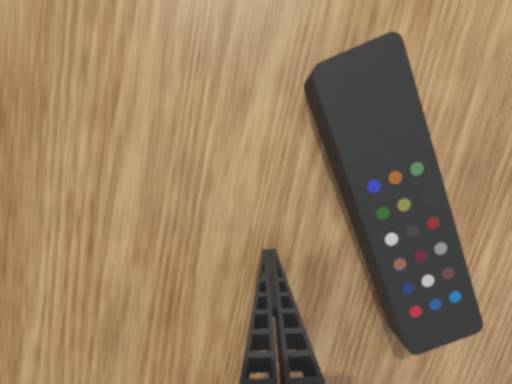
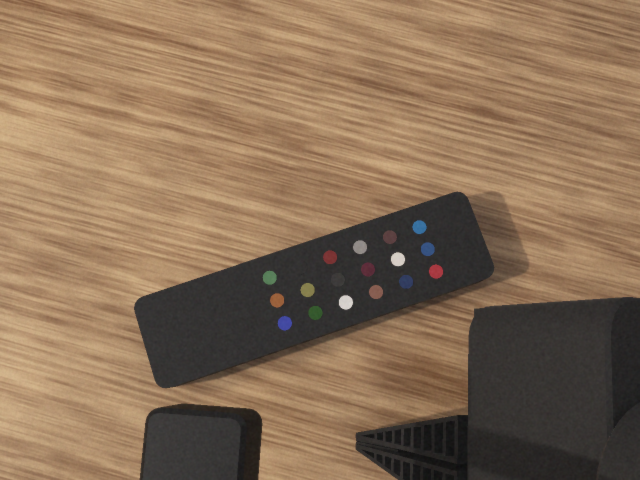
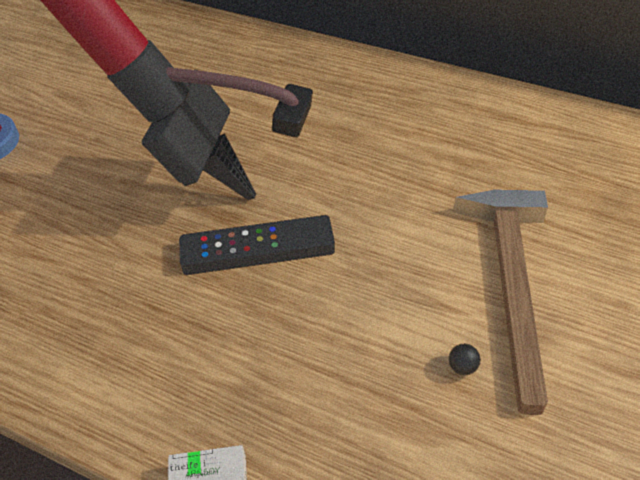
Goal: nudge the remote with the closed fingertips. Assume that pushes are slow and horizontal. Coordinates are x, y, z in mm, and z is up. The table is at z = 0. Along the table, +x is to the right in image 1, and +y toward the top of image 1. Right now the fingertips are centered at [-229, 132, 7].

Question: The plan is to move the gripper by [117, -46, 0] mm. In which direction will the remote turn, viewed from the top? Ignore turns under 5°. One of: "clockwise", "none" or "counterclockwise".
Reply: counterclockwise
